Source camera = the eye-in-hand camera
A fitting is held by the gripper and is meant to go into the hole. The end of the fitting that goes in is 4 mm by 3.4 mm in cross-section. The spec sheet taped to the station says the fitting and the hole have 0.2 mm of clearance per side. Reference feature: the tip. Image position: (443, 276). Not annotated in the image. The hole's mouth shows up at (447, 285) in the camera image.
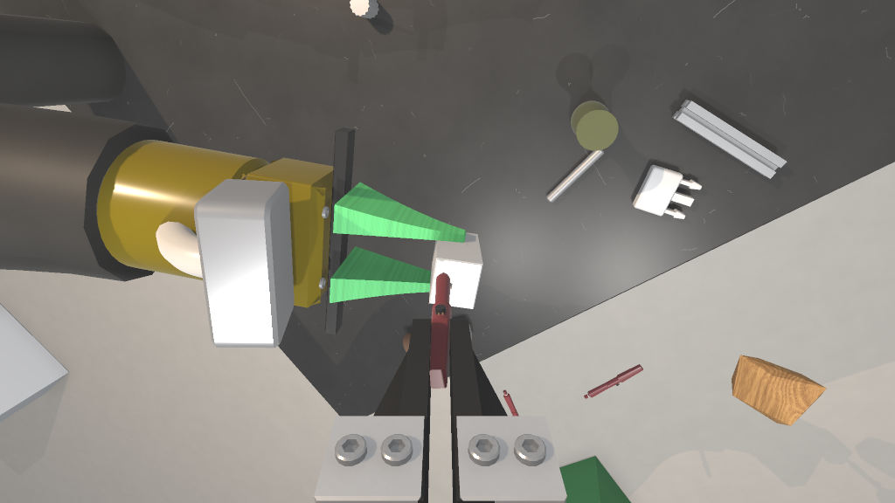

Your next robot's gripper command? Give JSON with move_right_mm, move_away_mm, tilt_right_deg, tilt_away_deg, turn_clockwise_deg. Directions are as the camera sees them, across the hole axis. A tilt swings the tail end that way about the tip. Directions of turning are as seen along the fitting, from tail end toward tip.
{"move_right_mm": 1.6, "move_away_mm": 8.4, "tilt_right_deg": 1, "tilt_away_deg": 5, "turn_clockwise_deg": 12}

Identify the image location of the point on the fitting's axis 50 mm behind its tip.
(440, 346)

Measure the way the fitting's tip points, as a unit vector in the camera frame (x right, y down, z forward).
[0.03, -0.32, 0.95]

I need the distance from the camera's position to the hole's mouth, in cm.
17.8 cm

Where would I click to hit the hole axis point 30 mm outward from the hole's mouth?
(448, 327)

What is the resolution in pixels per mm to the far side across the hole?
2.2

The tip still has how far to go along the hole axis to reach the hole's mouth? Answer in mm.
8 mm

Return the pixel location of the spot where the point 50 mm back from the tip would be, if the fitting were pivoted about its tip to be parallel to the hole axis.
(443, 359)

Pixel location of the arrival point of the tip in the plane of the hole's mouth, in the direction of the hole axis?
(443, 267)
